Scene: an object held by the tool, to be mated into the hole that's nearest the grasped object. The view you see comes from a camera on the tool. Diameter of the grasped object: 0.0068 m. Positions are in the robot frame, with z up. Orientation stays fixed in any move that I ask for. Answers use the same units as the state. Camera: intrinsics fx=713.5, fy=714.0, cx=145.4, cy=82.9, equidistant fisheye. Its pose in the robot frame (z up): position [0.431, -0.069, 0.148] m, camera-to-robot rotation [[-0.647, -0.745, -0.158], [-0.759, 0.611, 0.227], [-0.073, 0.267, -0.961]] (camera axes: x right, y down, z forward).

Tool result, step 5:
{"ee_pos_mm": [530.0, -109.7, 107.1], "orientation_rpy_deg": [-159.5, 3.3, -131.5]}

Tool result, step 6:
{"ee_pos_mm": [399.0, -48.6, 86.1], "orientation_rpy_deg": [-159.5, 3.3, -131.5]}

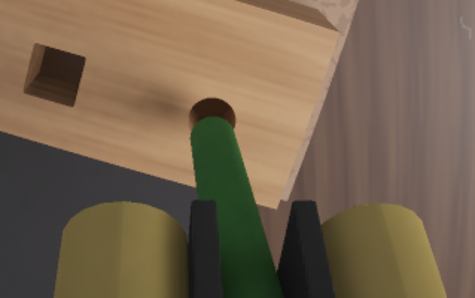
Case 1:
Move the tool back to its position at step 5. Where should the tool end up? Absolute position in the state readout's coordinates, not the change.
[530.0, -109.7, 107.1]
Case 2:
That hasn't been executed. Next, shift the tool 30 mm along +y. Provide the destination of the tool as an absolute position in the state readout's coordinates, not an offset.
[399.0, -18.6, 86.1]
